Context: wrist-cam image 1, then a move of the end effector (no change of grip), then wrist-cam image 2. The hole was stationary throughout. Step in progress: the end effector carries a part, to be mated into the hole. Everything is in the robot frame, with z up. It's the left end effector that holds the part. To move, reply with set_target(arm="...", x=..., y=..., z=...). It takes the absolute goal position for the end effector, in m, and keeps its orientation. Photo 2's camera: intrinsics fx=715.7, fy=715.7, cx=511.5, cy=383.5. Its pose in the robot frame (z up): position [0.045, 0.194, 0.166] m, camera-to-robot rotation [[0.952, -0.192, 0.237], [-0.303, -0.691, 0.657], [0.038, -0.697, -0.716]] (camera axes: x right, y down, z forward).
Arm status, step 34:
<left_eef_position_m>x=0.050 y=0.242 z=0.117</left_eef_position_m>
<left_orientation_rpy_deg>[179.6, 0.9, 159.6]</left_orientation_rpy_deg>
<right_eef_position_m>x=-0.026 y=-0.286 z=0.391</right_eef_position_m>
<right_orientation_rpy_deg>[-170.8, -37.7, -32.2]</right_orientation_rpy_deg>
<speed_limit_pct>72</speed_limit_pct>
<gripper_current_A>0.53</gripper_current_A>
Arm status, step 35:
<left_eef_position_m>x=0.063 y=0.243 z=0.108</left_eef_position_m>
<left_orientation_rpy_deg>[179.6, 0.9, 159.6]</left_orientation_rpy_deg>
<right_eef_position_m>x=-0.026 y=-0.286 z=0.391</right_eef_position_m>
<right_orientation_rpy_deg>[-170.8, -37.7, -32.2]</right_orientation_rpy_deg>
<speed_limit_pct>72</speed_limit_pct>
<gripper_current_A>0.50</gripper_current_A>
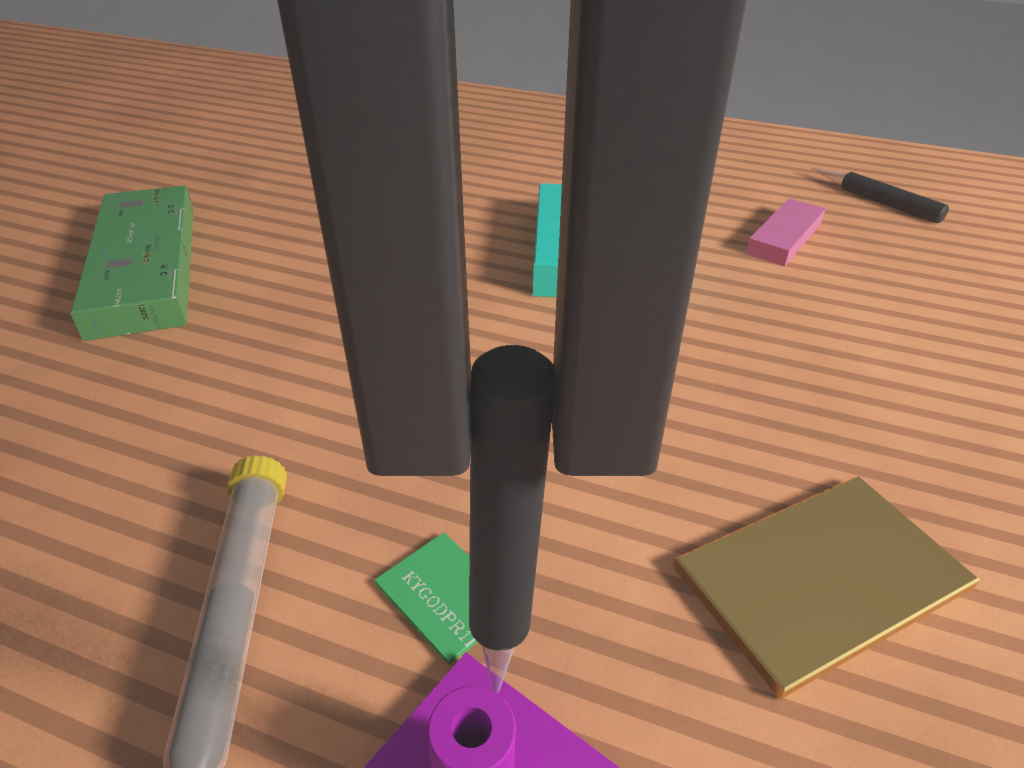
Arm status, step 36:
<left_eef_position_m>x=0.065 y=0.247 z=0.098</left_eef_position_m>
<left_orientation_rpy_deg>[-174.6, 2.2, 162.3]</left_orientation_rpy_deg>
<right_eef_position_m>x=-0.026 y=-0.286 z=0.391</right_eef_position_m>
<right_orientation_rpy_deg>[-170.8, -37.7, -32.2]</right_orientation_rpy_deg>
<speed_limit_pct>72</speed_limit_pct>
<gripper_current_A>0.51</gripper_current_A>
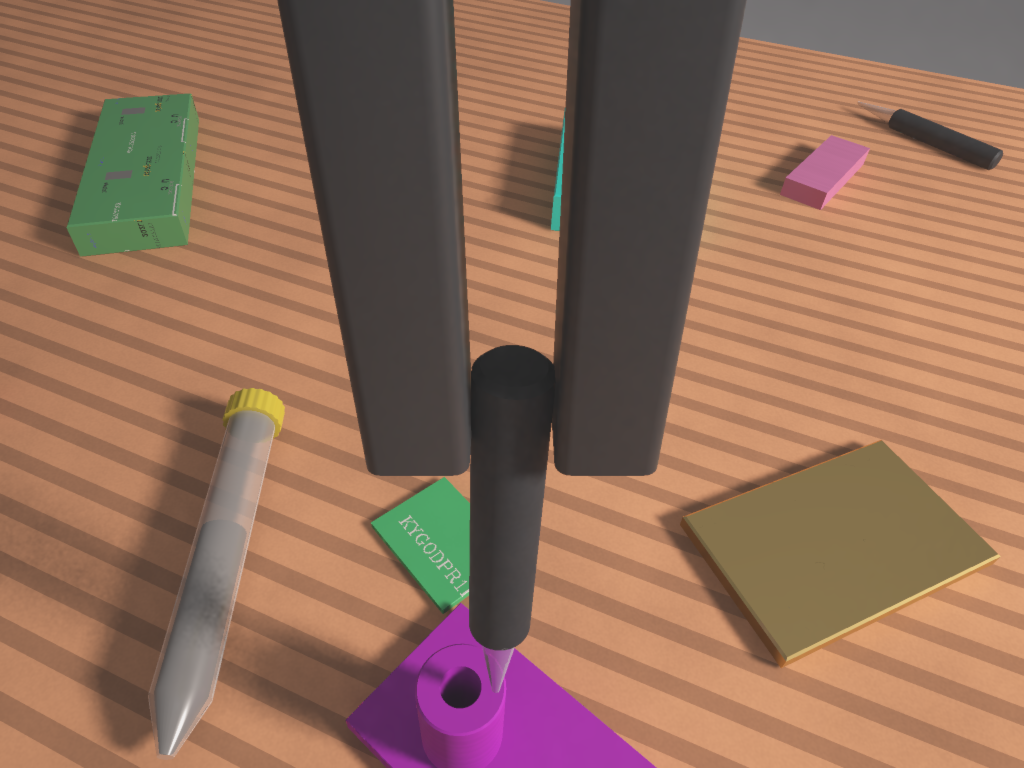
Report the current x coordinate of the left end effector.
0.065
